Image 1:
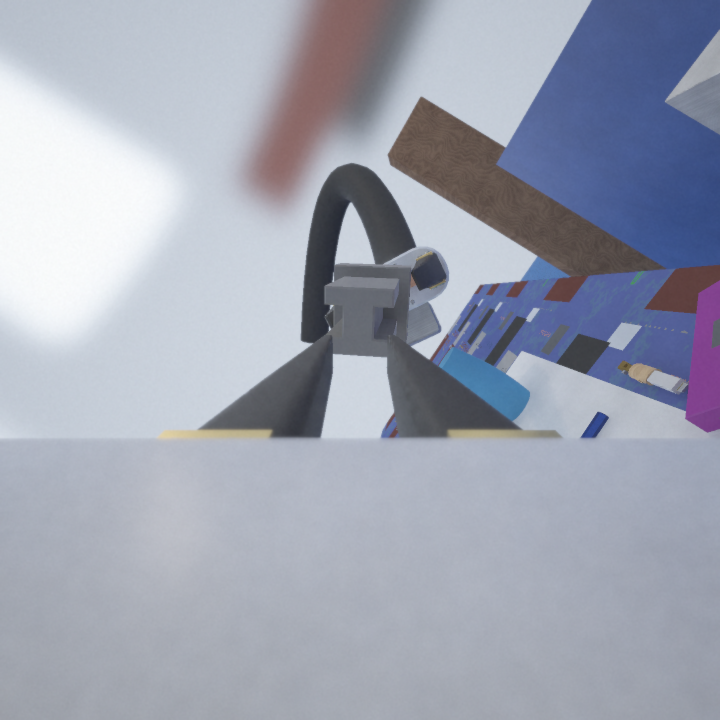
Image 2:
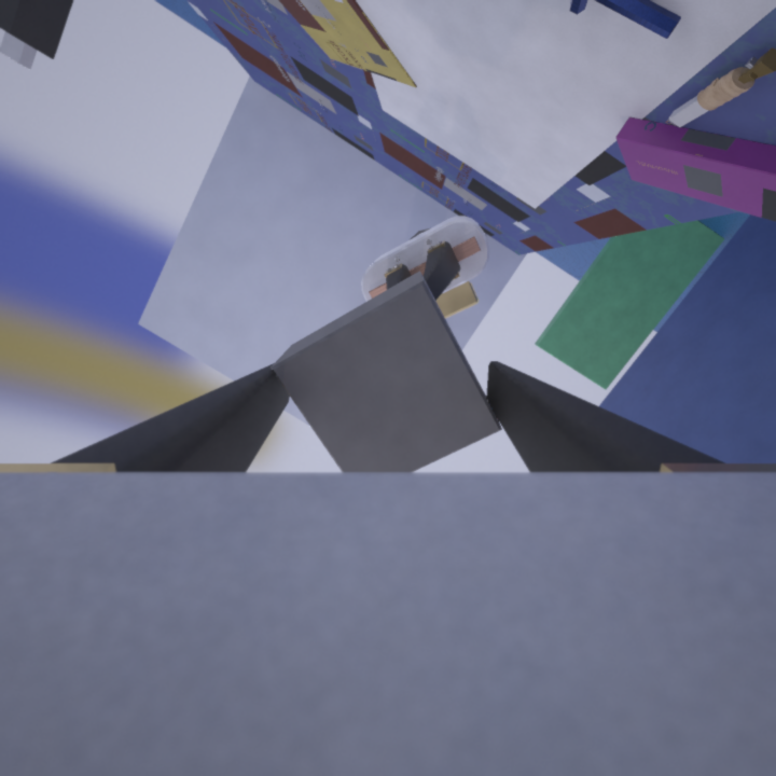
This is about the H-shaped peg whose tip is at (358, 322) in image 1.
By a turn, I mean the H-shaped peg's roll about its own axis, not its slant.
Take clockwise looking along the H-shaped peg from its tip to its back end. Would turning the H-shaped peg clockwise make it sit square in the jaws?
No
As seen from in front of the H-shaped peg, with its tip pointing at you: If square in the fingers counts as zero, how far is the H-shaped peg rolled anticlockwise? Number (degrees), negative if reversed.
-29.7
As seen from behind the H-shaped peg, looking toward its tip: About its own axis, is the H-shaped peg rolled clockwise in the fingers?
No
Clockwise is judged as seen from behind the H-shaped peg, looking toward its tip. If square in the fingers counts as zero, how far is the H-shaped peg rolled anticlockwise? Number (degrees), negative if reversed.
29.7
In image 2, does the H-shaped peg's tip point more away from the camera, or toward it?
Away
